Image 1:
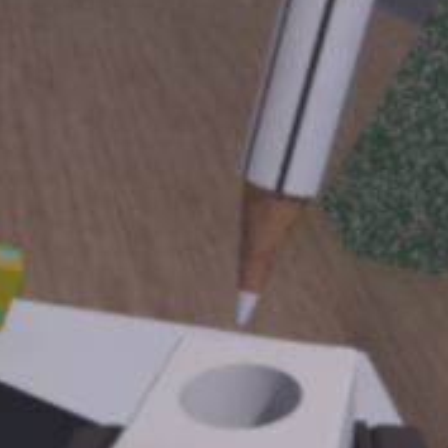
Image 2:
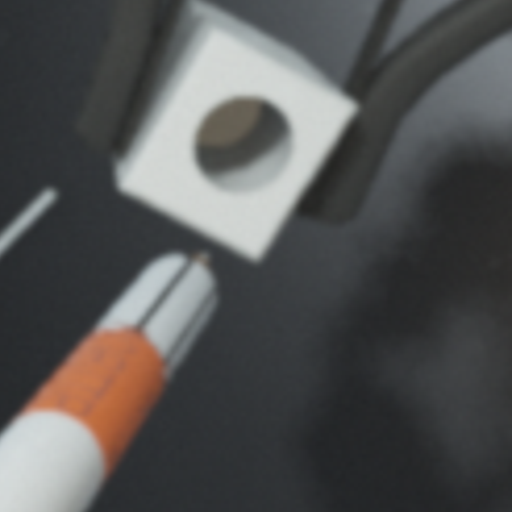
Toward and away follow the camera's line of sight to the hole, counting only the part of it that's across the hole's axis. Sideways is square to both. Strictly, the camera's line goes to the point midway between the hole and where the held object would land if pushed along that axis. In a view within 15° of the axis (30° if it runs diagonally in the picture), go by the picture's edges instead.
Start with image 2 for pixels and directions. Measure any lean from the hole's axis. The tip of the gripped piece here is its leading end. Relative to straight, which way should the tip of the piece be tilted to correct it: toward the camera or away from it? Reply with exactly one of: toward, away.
toward
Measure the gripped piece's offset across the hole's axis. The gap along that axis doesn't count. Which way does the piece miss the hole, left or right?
left
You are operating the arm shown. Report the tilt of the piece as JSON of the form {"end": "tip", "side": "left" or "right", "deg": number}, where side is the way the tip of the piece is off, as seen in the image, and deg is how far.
{"end": "tip", "side": "right", "deg": 14.0}
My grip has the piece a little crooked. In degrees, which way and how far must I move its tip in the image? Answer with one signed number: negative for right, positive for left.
14.0°
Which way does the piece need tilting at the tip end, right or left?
Left
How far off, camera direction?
13 mm too far from the camera.
